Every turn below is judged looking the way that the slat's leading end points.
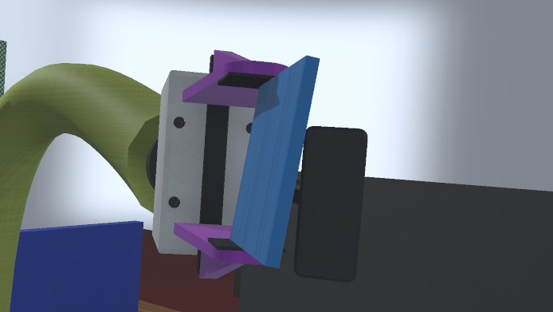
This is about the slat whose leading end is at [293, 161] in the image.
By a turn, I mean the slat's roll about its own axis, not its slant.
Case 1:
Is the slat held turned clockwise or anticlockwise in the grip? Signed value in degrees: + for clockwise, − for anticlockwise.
-7
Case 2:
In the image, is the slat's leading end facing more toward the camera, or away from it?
Toward
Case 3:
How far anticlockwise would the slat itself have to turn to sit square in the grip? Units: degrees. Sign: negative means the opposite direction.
-7
